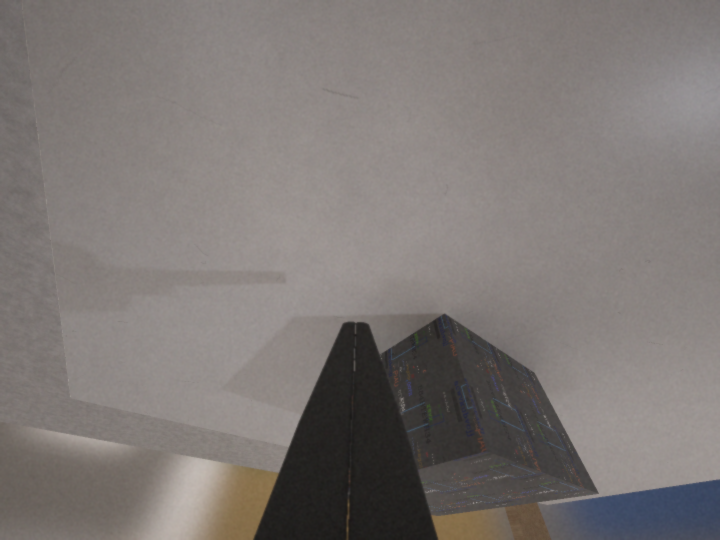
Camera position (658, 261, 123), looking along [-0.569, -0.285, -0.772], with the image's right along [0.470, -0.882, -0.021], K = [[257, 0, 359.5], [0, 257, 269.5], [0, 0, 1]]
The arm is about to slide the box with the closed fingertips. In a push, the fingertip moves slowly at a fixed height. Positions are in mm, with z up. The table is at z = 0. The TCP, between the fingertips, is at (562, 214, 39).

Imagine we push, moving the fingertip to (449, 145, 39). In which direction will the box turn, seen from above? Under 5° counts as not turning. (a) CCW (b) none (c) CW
a

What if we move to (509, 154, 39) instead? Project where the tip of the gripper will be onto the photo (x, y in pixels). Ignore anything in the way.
(397, 394)

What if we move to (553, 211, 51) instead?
(352, 357)
